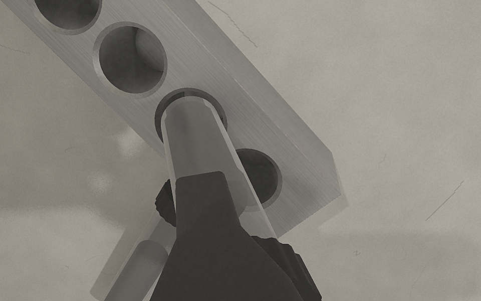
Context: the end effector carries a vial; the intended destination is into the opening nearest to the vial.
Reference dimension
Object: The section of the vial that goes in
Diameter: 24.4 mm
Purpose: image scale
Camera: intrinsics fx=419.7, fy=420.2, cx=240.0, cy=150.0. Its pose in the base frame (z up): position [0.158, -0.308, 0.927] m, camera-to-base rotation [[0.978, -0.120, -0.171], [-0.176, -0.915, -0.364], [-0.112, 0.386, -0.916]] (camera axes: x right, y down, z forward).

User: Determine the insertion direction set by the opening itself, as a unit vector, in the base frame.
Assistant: [0.00, 0.00, -1.00]

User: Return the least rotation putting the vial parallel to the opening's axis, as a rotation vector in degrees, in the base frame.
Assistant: [-9, -19, 0]

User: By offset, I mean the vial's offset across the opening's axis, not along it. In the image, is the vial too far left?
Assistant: No

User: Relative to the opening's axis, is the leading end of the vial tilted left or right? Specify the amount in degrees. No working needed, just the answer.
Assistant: left, 20.0°

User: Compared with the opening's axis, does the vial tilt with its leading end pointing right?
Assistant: no

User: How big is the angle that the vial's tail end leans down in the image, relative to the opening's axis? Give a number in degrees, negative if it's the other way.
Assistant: 5.6

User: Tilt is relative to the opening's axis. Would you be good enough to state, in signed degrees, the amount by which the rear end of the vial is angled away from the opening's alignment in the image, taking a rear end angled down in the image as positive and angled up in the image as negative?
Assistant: +5.6°

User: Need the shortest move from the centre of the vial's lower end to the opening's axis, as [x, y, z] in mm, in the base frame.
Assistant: [-1.0, -2.0, 0.0]

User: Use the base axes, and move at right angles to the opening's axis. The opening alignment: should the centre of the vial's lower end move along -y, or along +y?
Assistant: -y

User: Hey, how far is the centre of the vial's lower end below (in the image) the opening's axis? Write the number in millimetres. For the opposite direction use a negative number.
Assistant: -2.2

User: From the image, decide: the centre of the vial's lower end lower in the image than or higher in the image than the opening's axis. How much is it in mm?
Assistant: higher, 2.2 mm
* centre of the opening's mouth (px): (190, 124)
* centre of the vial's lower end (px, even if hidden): (189, 122)
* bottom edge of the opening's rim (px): (192, 153)
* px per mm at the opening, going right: 2.3
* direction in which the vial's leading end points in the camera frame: [-0.23, -0.47, 0.85]
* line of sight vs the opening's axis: 23.3°
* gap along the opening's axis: 4.0 mm
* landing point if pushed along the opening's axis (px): (191, 119)
